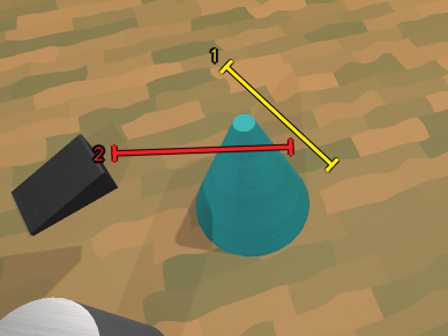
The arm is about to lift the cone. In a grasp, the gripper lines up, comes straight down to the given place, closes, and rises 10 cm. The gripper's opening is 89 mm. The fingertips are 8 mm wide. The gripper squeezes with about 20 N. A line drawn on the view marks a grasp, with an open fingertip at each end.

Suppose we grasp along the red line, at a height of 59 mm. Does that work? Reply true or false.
true
